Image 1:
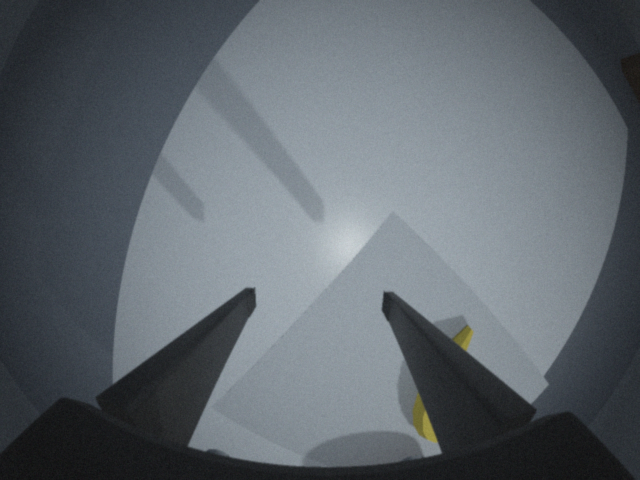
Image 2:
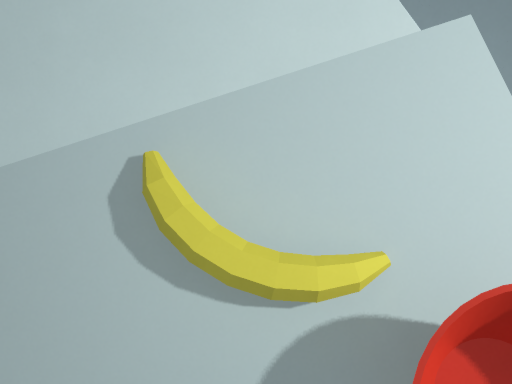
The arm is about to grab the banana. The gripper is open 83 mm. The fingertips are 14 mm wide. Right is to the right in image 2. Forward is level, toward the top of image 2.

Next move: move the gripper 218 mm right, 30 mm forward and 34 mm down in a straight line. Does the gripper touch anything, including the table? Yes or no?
Yes
